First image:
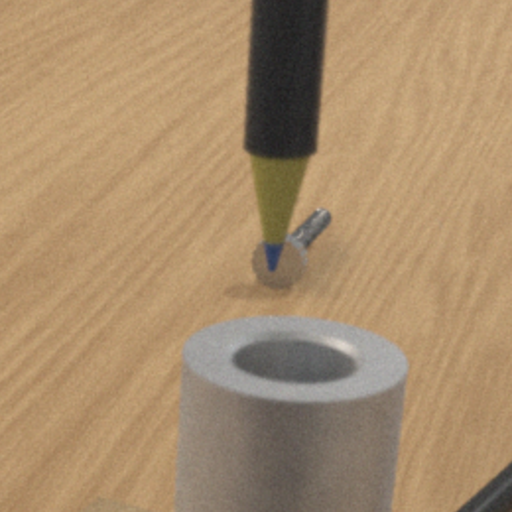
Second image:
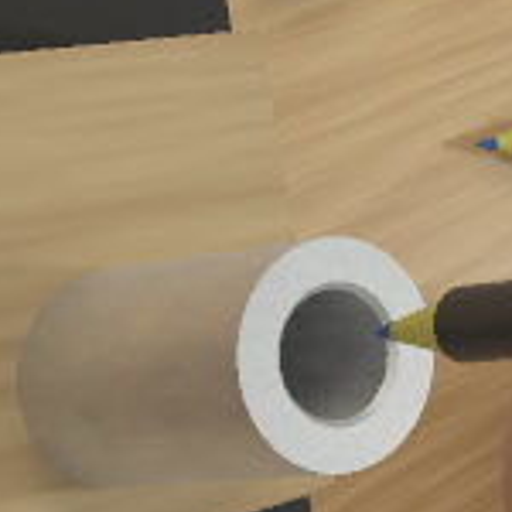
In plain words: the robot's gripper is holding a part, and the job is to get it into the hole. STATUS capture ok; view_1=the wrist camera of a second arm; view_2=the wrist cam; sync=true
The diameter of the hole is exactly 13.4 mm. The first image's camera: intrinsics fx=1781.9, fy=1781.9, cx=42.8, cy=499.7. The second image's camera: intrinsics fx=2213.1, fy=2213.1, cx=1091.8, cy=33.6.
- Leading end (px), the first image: [272, 270]
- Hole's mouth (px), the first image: [294, 356]
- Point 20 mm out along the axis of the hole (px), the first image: [310, 173]
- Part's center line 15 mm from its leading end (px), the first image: [281, 128]
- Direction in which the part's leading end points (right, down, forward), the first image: [0.00, 0.88, 0.48]
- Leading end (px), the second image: [378, 333]
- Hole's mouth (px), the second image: [339, 354]
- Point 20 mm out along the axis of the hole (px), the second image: [473, 340]
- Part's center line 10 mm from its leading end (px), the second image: [444, 326]
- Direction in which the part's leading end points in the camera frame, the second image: [-0.82, 0.14, 0.56]
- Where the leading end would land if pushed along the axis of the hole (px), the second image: [311, 340]
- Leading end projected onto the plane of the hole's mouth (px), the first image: [265, 361]
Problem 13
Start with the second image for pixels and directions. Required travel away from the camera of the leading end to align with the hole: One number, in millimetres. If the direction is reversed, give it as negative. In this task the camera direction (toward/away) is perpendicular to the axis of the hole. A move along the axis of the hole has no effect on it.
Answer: 3.3
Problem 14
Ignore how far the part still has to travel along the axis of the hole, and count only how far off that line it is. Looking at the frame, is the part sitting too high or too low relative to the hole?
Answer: Too high
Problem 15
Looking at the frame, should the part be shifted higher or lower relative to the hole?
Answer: Lower
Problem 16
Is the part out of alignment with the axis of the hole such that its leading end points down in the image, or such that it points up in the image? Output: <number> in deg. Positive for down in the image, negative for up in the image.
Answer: 0
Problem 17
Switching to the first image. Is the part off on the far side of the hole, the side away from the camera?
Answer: No
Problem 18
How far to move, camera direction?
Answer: 2.1 mm away from the camera.
